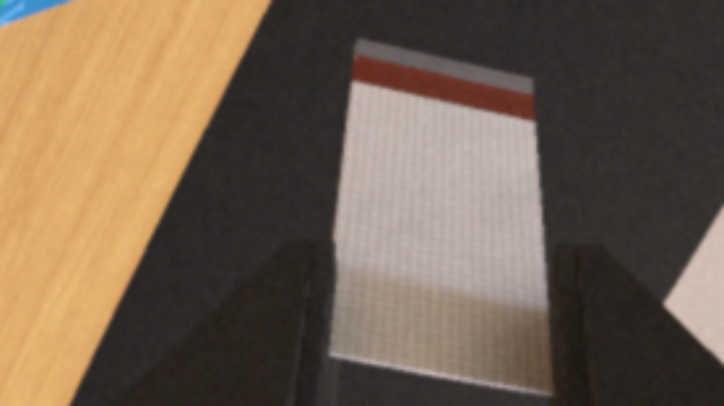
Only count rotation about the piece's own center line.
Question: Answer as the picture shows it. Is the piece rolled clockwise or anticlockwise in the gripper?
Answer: Clockwise
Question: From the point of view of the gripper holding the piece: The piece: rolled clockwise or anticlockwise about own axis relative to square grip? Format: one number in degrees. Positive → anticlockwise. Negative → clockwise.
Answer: -14.9
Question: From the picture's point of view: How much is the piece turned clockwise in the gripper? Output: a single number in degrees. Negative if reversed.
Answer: 14.9
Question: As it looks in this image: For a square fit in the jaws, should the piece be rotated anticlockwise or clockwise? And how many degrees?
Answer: 14.9° anticlockwise
